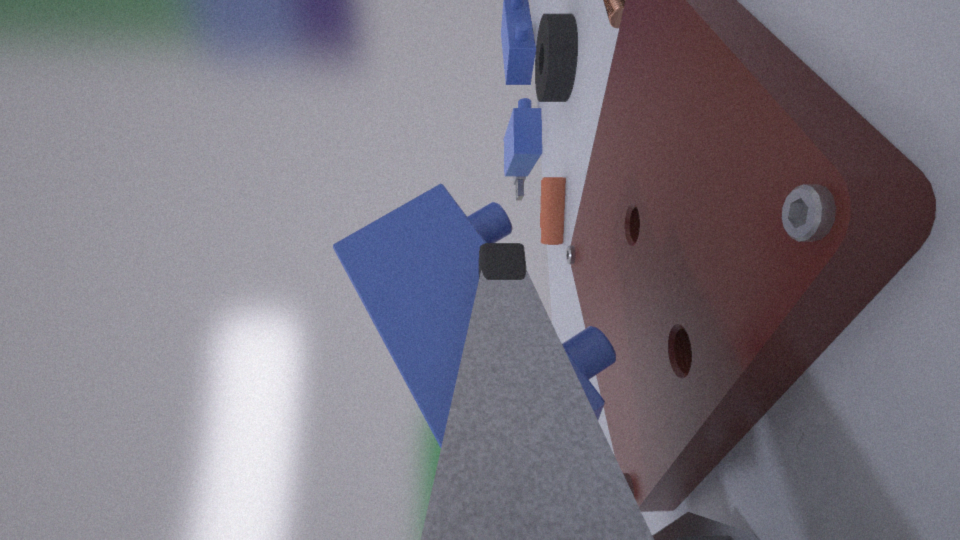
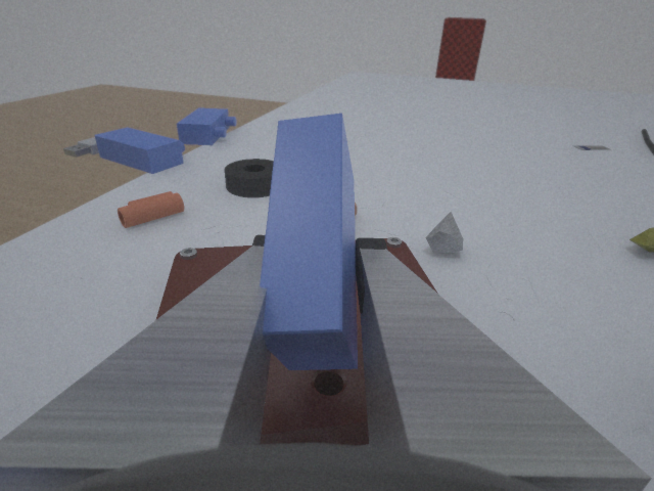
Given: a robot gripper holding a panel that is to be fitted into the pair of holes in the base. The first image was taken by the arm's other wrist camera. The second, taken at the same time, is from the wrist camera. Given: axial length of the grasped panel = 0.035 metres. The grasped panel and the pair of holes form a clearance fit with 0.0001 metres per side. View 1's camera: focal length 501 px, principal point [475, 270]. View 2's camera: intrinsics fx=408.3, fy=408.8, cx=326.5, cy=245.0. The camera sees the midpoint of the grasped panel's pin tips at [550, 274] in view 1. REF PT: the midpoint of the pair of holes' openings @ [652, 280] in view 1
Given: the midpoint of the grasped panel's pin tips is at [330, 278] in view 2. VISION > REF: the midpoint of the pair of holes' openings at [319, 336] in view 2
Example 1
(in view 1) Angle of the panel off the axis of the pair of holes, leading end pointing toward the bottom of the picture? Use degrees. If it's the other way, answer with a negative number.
-30
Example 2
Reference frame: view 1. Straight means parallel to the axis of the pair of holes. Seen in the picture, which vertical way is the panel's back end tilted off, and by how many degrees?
Down, 30°
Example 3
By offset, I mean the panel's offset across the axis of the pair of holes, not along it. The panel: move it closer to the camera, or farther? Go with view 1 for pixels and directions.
Farther
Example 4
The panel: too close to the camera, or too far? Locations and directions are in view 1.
Too close
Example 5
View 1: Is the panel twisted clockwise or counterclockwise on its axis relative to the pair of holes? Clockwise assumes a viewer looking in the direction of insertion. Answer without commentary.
Clockwise
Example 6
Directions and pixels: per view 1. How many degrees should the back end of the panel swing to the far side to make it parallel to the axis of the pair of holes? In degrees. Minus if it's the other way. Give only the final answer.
6
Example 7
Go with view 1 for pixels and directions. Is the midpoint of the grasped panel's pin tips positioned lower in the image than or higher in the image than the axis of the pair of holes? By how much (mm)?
1.5 mm higher
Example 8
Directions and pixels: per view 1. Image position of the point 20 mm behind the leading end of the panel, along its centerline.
[466, 326]
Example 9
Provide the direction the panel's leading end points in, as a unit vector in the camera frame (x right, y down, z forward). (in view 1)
[0.85, -0.51, 0.14]
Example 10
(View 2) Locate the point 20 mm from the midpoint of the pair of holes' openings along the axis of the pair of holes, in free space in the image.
[321, 284]
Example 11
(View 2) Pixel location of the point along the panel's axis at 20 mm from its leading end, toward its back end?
[317, 242]
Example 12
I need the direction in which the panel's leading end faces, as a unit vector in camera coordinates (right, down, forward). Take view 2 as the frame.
[0.17, 0.51, 0.85]
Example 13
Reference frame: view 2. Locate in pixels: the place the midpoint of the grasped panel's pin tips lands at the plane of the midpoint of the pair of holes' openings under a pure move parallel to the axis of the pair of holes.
[328, 336]
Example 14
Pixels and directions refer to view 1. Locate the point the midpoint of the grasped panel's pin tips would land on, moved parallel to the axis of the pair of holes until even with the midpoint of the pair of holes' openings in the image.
[656, 273]
